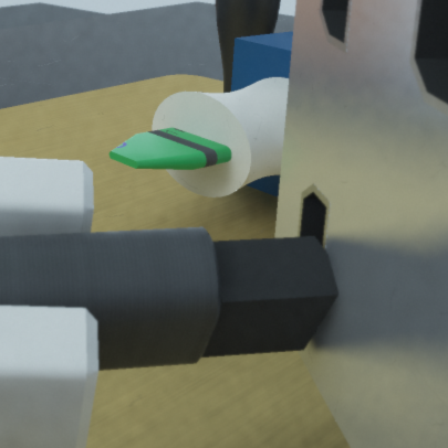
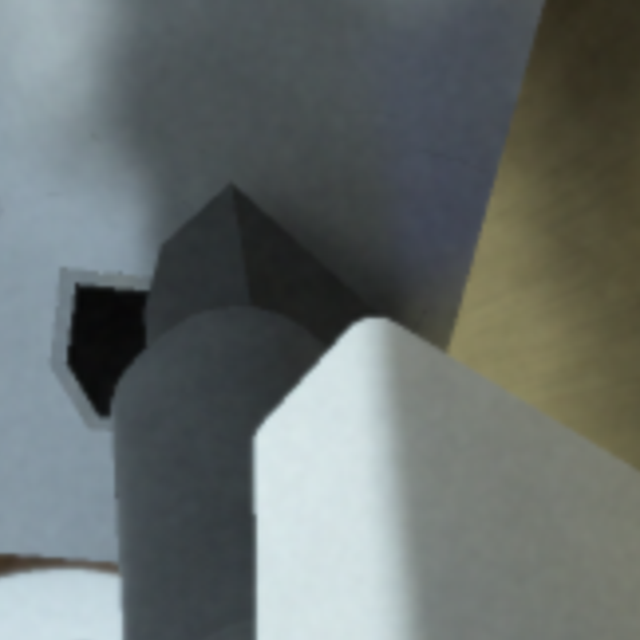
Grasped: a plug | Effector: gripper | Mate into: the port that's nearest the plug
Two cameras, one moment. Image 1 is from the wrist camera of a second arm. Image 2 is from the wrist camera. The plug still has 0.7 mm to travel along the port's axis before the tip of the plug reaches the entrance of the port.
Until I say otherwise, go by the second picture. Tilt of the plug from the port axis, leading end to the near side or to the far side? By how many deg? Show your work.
Leading end at (265, 313)
10 mm back along its center line: (278, 391)
If it were straight, that would be at (274, 398)
The difference has a component of 6.6 px to the near side
At about 11.91 px/mm, that's 6.6 / 11.91 = 0.6 mm
Its rear end leans asin(0.6 / 10) = 3° that way, so its leading end points to the far side
Final answer: Far side, 3°
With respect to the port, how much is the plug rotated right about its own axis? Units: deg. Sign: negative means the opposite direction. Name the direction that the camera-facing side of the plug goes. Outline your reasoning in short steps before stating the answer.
Across its leading end, its midline runs from (209, 362) to (323, 263)
Matched to the port, that would run from (253, 380) to (278, 244)
So it's rolled about 37° right
Final answer: 37
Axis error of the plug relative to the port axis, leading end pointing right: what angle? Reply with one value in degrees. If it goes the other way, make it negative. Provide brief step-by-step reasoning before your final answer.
Leading end at (265, 313)
10 mm back along its center line: (278, 391)
If it were straight, that would be at (274, 398)
The difference has a component of 5.2 px right
At about 14.91 px/mm, that's 5.2 / 14.91 = 0.3 mm
Its rear end leans asin(0.3 / 10) = 2° that way, so its leading end points left
Final answer: -2
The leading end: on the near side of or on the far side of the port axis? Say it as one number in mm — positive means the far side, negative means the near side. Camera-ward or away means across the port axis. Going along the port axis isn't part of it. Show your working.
The second picture: leading end at (265, 313), port at (198, 363)
The first picture: leading end at (313, 290), port at (309, 251)
Let g be the gap along the axis, d the offset away from the second picture's camera, and s the offset to the right in the second picture
s ≈ 5.1 mm
In the second picture it looks -3.2 mm out along the axis: 0.59 g + 0.81 d - 0.02 s = -3.2
In the first picture it looks -0.3 mm out along the axis: 0.96 g + 0.29 d + 0.05 s = -0.3
Solving: g = 0.7 mm, d = -4.4 mm
Final answer: -4.4
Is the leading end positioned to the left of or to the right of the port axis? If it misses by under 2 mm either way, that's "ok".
Right
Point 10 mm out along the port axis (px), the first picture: (246, 251)
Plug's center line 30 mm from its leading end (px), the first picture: (116, 302)
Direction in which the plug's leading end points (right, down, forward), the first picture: [0.98, -0.03, 0.18]
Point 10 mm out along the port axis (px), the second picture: (202, 448)
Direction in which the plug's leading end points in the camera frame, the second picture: [-0.10, -0.64, 0.77]
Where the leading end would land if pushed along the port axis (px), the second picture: (264, 308)
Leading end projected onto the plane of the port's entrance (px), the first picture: (317, 290)
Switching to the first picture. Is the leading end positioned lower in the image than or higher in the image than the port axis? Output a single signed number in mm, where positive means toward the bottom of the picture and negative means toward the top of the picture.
5.9
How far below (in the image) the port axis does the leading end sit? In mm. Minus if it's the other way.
5.9
